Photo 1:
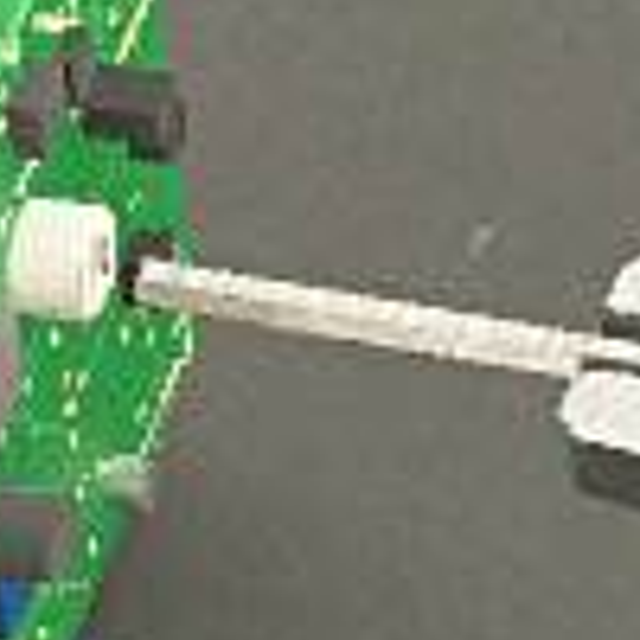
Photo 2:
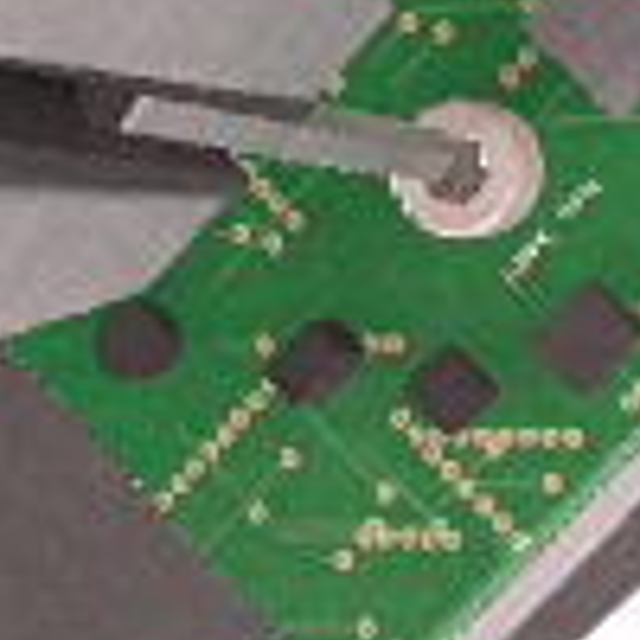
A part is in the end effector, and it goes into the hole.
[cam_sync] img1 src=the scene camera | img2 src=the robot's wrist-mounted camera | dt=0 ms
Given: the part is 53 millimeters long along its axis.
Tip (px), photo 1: (142, 282)
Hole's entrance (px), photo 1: (99, 265)
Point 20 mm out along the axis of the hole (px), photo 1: (363, 300)
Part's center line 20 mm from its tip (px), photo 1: (402, 326)
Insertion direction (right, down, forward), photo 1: [-0.99, -0.13, 0.07]
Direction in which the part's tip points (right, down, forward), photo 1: [-0.98, -0.16, 0.11]
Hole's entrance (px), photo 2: (453, 168)
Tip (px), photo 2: (426, 155)
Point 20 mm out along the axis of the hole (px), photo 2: (346, 164)
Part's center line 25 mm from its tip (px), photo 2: (300, 130)
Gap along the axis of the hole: 3.2 mm
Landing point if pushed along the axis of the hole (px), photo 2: (442, 155)
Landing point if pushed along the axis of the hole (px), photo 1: (100, 276)
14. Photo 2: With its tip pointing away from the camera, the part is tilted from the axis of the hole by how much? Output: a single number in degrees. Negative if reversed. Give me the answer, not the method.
2
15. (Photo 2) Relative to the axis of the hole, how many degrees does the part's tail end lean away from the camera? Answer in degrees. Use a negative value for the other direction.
-2
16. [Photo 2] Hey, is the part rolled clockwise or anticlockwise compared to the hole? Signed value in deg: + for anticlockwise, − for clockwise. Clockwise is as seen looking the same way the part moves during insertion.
8
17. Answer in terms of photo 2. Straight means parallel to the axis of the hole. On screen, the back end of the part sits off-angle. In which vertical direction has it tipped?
Up
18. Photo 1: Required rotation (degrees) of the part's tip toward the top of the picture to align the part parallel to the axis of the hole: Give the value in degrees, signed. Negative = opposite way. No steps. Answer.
-2
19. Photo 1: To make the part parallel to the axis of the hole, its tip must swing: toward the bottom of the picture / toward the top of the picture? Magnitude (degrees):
2° down
